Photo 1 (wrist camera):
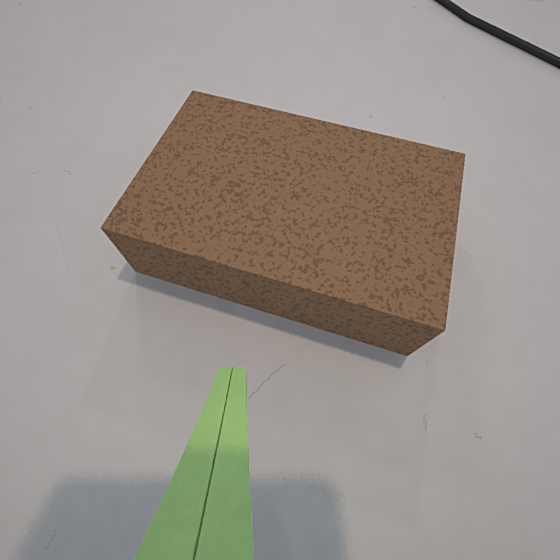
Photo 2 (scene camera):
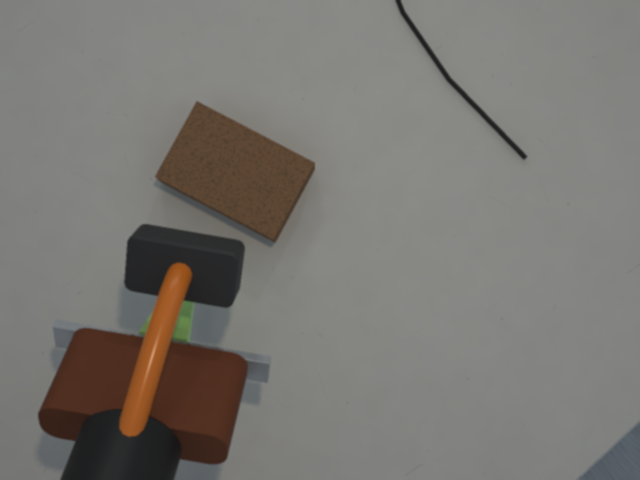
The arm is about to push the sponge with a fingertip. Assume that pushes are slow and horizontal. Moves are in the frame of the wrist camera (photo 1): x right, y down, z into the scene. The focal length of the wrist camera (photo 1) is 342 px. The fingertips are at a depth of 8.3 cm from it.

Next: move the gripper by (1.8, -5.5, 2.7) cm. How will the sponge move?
It slides along with almost no turn.

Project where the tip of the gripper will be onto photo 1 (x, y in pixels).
(299, 183)

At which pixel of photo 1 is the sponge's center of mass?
(293, 215)

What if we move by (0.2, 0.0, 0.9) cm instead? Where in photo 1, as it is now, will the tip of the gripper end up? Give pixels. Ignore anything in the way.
(243, 367)

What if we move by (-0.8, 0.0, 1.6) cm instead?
(213, 361)
